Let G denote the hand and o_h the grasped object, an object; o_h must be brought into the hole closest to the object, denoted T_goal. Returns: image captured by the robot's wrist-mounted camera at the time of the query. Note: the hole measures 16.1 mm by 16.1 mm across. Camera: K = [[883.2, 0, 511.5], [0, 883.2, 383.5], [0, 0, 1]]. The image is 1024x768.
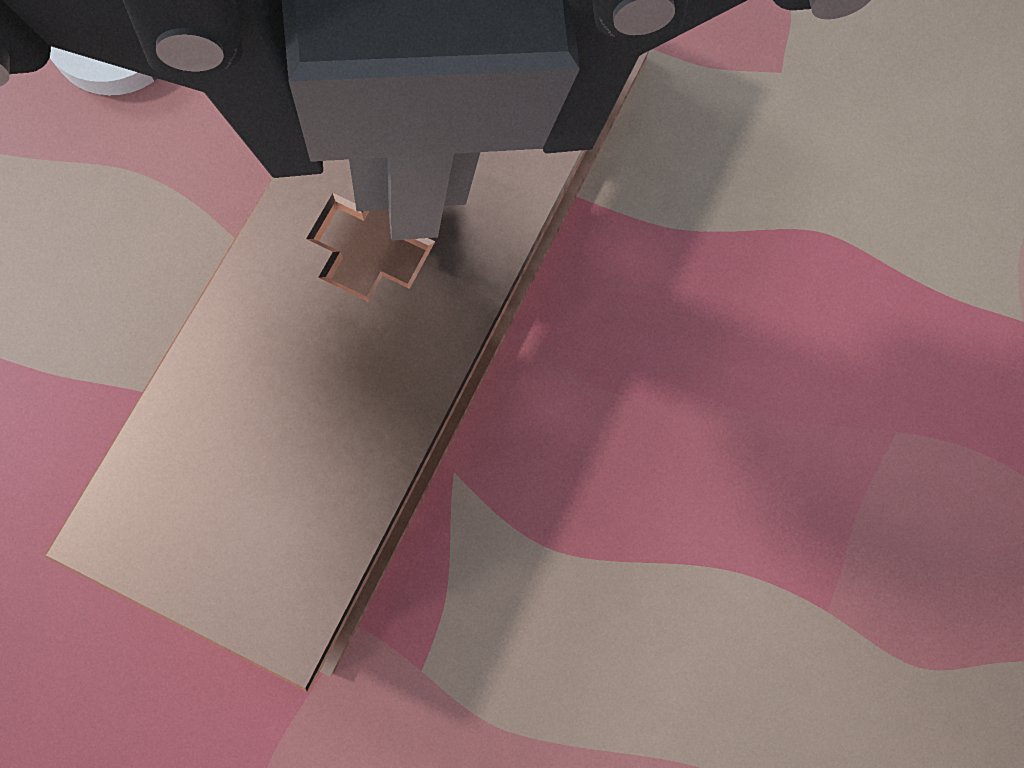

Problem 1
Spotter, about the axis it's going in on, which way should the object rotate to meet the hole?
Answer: Clockwise
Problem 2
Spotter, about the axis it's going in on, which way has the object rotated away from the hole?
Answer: Counterclockwise
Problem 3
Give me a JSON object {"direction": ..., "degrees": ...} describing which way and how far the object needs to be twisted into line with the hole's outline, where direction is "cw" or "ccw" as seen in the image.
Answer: {"direction": "cw", "degrees": 32.6}
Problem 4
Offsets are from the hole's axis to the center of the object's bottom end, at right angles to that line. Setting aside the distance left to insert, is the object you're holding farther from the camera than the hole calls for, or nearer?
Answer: Farther
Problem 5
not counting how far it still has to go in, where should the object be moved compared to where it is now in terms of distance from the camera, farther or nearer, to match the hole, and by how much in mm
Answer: nearer, 4.0 mm
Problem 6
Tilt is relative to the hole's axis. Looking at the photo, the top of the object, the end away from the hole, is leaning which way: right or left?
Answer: right
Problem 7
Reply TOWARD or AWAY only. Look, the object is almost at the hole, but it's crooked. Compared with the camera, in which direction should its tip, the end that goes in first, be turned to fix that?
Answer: TOWARD
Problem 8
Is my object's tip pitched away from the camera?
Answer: Yes.
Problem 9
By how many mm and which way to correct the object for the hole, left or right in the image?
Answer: 7.4 mm left
